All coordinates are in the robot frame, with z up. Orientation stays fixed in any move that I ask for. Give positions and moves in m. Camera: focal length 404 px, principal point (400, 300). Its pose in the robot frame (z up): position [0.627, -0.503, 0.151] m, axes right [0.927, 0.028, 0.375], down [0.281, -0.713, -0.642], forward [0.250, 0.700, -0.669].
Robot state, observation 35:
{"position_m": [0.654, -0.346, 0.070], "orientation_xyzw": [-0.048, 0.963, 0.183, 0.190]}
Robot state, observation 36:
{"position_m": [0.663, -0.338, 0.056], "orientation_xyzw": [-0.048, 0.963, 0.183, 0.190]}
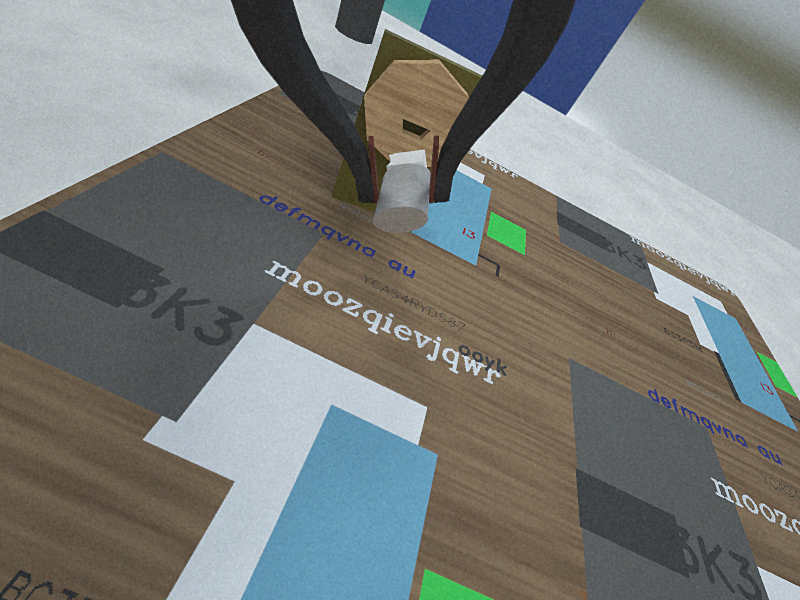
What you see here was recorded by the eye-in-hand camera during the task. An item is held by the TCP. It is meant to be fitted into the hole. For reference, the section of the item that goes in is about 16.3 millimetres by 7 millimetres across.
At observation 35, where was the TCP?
[0.654, -0.346, 0.070]
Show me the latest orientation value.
[-0.048, 0.963, 0.183, 0.190]
